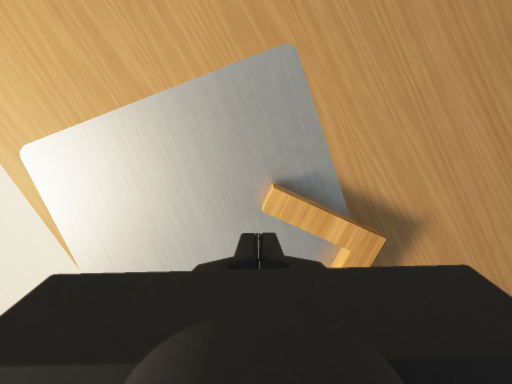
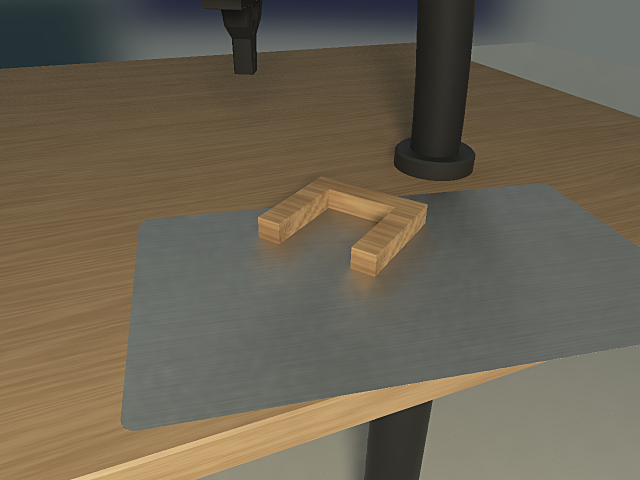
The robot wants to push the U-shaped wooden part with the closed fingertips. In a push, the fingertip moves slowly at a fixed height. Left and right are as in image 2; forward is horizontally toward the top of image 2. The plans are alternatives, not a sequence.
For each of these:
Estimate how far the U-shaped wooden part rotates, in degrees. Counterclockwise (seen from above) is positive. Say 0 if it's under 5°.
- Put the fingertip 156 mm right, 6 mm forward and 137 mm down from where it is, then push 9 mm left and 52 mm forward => 15
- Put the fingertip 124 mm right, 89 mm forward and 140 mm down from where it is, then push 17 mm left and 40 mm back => -10
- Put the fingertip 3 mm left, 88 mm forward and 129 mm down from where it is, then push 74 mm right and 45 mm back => 0
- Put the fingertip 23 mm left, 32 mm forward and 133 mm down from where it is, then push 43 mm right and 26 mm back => 13
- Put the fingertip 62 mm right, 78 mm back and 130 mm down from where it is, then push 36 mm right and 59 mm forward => 13
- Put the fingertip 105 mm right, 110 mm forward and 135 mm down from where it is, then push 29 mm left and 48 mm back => 14
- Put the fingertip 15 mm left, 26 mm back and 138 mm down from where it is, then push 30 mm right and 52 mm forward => -12
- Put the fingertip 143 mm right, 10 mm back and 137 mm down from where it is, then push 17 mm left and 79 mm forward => 27
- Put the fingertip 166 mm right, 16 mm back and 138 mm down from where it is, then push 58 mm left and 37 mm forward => 0
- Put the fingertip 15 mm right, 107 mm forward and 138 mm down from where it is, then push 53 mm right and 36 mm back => -7
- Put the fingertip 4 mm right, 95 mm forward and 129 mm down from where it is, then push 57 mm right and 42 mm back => 0
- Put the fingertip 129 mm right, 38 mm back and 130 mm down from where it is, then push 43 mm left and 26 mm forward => -16
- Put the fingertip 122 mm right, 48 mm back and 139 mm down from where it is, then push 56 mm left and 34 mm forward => -26
